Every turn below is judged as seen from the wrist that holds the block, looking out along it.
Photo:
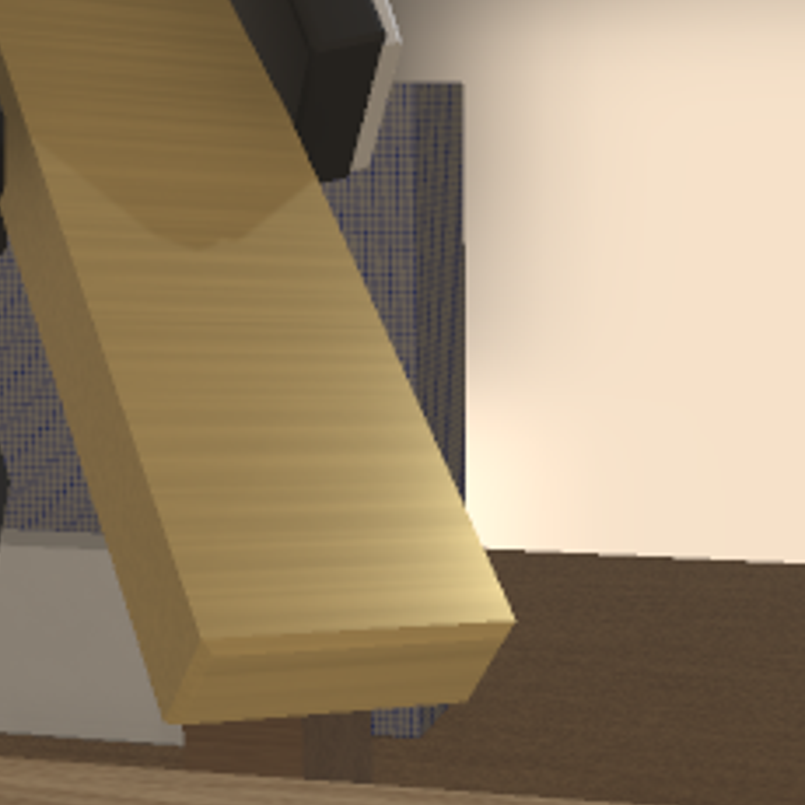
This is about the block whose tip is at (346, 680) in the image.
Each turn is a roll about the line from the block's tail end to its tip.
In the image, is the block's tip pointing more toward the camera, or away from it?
Toward
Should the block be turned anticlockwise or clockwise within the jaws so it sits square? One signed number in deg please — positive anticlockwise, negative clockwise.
-18
